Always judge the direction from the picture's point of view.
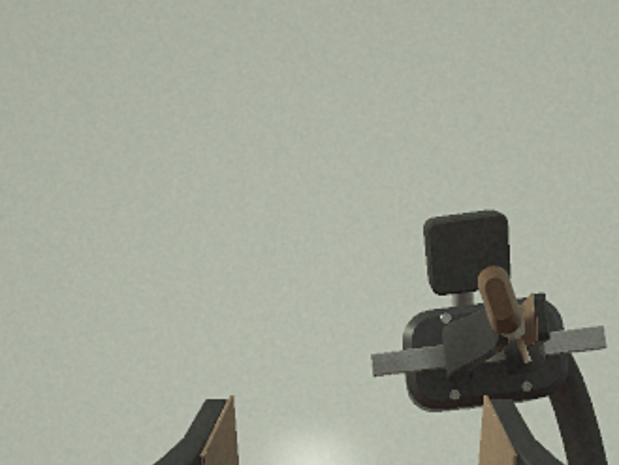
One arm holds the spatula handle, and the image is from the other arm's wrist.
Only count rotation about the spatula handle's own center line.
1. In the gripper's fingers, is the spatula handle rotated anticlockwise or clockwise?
Anticlockwise
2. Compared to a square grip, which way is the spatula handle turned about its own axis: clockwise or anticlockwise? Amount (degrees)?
12° anticlockwise
